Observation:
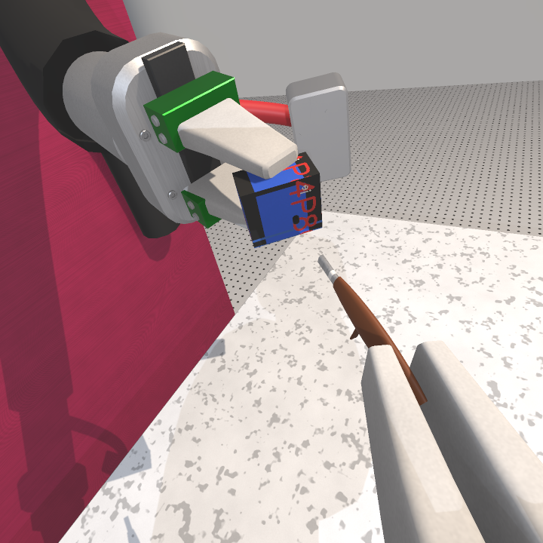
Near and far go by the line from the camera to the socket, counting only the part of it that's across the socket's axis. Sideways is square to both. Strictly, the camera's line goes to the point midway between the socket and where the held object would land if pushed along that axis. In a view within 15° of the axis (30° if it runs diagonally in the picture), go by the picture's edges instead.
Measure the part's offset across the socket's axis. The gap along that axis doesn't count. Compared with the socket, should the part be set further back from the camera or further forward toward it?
Further back

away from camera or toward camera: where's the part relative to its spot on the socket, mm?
toward camera, 7 mm

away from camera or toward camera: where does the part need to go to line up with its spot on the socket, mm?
away from camera, 7 mm

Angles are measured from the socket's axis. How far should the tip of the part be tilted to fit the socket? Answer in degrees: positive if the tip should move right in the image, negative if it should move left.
+7°

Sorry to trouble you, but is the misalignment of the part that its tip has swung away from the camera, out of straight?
No
